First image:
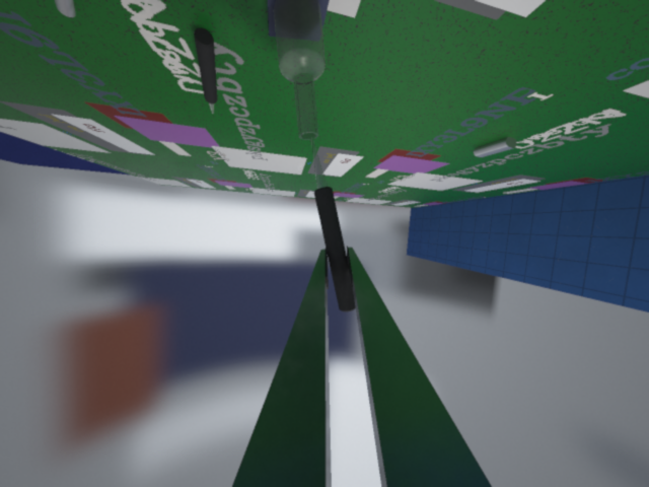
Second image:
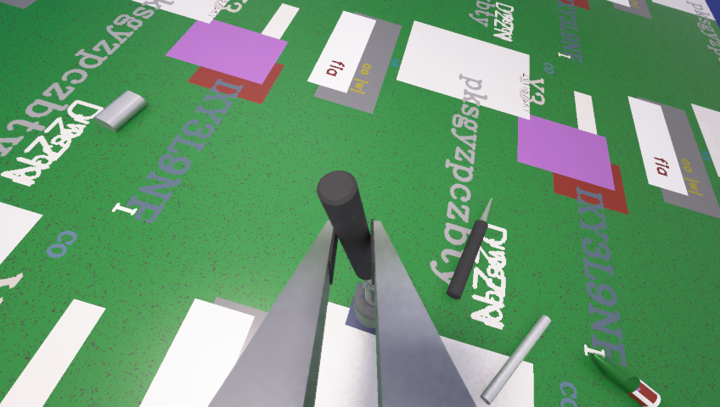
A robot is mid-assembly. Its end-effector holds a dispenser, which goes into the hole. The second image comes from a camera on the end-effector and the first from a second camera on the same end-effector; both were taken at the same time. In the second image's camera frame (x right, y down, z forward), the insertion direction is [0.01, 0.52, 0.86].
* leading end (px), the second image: (372, 285)
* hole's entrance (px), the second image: (376, 280)
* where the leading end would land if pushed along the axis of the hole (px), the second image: (372, 287)
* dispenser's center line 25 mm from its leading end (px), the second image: (367, 272)

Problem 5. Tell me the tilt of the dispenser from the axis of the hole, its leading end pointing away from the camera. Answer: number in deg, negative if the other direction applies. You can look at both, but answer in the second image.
3

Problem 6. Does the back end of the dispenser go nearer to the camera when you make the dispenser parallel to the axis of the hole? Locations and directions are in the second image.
no
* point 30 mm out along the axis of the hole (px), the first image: (313, 187)
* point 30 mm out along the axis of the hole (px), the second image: (378, 260)
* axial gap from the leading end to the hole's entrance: 2.5 mm
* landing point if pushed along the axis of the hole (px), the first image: (311, 133)

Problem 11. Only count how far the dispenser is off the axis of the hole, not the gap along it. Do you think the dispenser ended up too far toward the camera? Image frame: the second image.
Yes

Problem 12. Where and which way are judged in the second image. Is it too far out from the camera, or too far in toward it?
Too far in toward the camera, 4.0 mm.

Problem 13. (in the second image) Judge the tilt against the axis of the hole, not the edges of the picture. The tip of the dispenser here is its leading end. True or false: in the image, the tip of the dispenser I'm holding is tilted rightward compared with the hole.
True

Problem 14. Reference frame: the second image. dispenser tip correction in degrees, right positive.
-7
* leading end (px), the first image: (311, 137)
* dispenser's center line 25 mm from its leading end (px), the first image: (320, 180)
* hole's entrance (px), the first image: (308, 136)
